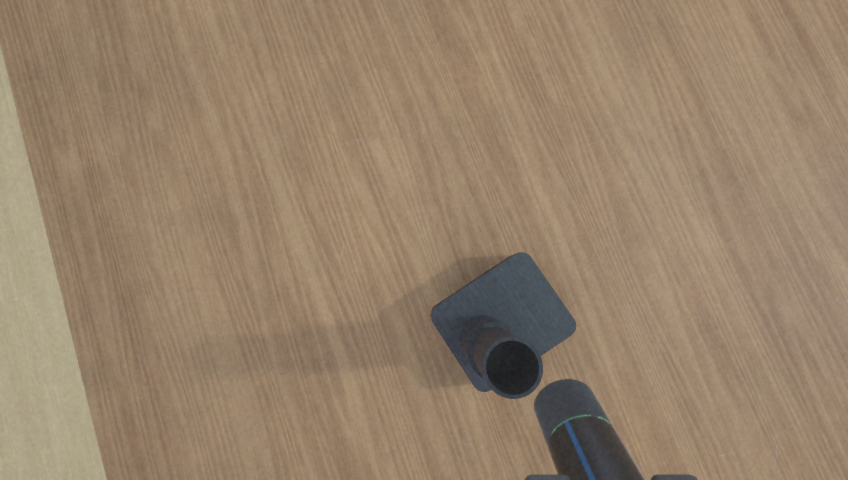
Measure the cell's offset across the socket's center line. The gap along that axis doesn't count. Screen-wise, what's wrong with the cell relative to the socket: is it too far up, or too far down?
It's too far down on the screen.
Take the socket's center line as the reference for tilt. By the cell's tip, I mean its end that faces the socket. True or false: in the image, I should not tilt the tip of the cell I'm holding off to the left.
True
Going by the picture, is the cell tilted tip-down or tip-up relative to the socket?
tip-up
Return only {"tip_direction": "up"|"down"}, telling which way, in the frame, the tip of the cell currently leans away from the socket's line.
{"tip_direction": "up"}
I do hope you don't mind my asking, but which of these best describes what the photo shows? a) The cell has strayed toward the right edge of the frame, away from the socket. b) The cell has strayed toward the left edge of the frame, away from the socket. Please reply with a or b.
a
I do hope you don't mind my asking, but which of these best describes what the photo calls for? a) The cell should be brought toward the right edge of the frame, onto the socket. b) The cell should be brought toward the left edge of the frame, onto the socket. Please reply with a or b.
b
